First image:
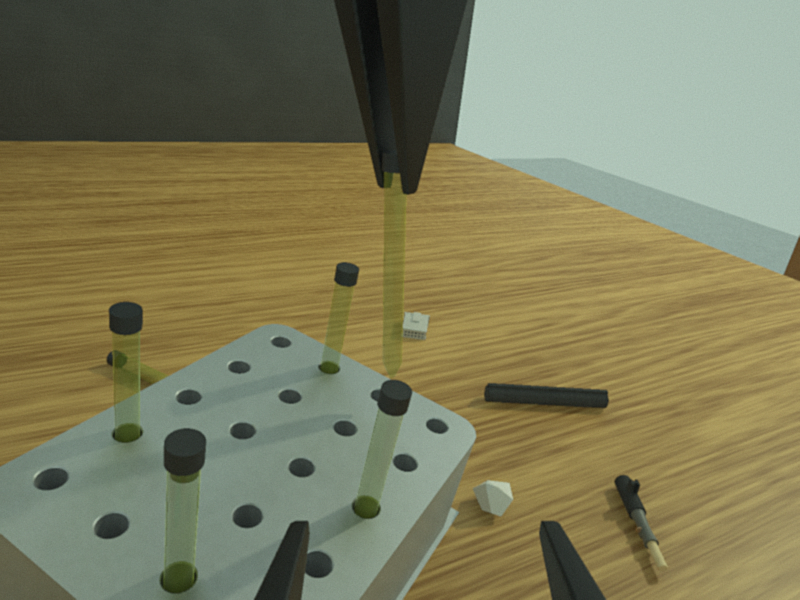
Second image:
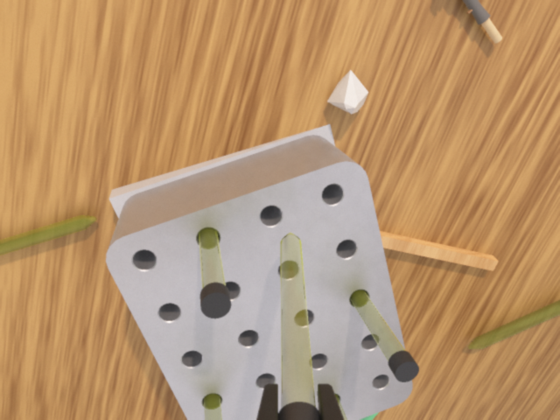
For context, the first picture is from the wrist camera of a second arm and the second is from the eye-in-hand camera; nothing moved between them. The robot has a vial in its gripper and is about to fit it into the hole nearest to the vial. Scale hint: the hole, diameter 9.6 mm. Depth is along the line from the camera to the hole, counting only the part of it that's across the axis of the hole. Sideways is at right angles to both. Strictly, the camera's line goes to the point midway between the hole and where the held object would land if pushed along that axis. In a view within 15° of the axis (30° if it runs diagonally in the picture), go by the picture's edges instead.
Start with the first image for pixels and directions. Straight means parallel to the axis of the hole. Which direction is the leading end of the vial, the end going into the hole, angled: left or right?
right
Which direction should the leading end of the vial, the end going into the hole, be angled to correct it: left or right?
left
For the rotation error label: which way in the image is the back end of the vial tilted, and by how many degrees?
Left, 11°
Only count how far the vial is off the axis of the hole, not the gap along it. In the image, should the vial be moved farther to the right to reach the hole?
No
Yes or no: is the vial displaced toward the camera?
Yes
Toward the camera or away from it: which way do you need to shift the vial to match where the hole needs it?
Away
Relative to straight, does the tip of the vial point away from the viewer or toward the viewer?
toward
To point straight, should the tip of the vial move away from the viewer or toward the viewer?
away
